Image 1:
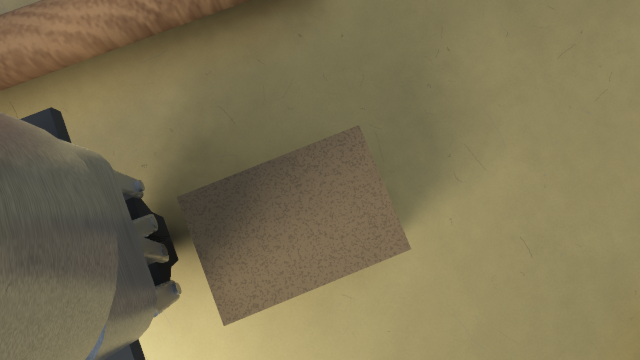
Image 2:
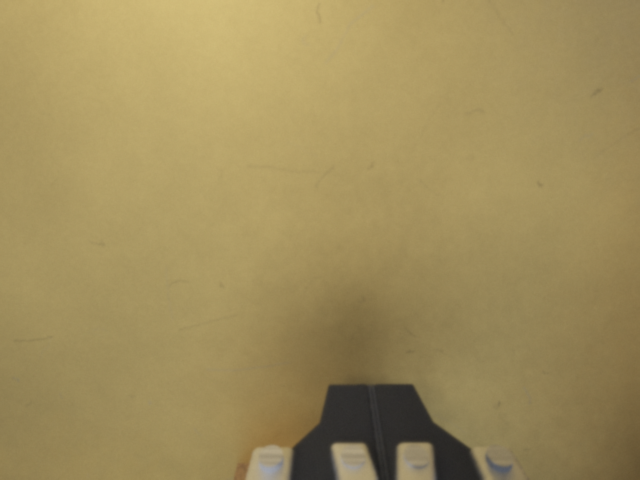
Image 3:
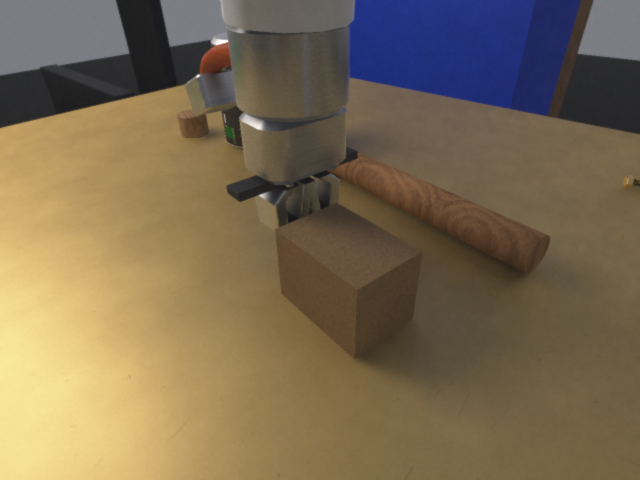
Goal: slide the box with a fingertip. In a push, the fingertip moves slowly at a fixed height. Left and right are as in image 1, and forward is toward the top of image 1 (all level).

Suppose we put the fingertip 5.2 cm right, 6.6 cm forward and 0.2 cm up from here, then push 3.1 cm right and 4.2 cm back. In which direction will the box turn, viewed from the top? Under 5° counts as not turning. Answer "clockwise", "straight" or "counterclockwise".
clockwise
